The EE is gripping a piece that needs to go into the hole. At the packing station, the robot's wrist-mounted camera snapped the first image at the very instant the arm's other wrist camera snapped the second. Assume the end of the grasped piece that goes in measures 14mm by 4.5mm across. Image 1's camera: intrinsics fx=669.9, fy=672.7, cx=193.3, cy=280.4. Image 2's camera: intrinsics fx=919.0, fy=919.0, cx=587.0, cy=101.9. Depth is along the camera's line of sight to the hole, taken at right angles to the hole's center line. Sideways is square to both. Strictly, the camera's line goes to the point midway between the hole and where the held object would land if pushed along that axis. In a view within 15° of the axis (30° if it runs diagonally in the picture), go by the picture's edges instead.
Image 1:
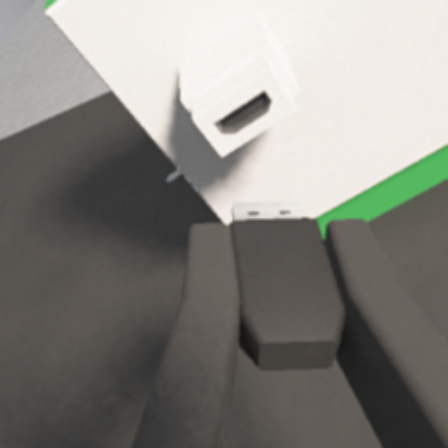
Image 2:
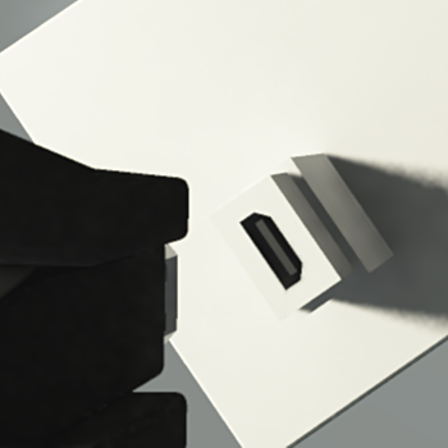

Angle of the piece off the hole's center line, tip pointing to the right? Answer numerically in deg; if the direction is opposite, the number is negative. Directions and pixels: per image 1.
0

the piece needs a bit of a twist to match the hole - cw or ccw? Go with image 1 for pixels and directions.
ccw

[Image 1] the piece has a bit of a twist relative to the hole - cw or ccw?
cw

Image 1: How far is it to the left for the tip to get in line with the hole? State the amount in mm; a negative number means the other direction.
0

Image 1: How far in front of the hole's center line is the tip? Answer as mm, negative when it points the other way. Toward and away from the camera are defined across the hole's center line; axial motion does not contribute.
1

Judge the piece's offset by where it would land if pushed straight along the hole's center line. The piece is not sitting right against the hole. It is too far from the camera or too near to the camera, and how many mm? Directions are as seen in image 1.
Too near to the camera, by 1 mm.

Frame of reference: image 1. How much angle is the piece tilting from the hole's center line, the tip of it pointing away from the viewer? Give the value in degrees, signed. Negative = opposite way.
0
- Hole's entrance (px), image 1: [244, 115]
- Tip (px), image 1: [265, 209]
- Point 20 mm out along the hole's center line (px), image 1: [253, 156]
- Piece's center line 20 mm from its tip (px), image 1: [279, 273]
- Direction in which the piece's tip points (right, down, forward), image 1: [-0.04, -0.66, 0.75]
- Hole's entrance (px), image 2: [274, 248]
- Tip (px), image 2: [161, 292]
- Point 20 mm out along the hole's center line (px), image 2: [232, 265]
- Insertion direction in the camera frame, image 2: [-0.01, 0.02, 1.00]
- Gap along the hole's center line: 42 mm
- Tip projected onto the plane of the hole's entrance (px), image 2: [269, 247]
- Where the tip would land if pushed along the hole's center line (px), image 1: [245, 111]

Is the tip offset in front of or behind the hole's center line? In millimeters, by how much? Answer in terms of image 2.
1 mm behind

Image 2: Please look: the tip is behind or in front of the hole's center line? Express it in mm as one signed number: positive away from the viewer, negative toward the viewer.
1
